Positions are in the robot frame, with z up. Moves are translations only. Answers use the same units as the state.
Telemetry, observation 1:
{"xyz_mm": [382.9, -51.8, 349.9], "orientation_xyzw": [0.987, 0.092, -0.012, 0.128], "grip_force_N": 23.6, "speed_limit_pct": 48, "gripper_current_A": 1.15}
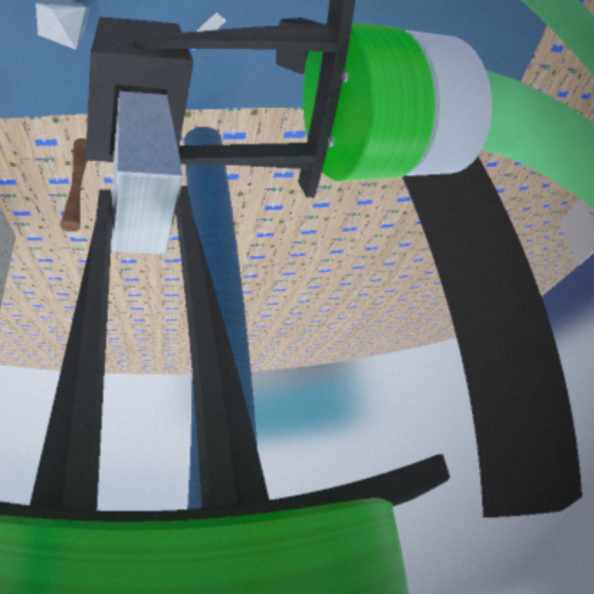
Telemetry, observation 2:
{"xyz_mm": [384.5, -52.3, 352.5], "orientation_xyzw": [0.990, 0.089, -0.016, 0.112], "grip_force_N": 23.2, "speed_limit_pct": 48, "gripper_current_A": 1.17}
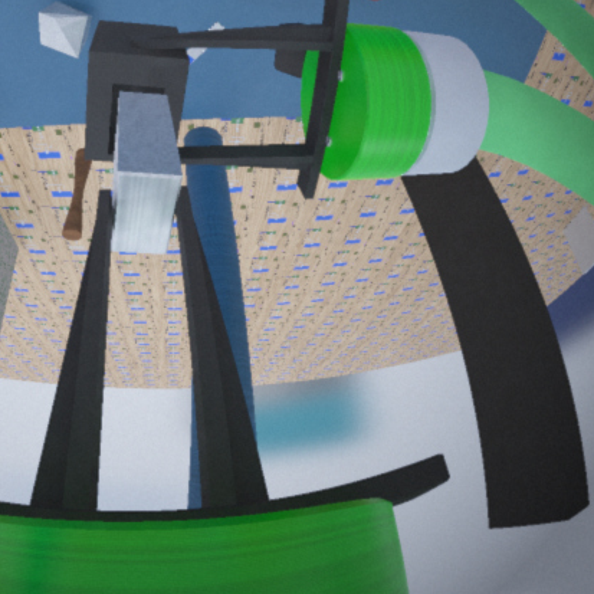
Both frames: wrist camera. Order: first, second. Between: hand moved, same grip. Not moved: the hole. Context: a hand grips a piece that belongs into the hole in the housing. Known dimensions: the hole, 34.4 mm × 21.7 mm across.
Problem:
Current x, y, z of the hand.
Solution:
[384.5, -52.3, 352.5]

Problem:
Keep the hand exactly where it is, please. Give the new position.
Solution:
[384.5, -52.3, 352.5]

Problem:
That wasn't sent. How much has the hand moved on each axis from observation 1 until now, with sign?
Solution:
[1.6, -0.5, 2.6]
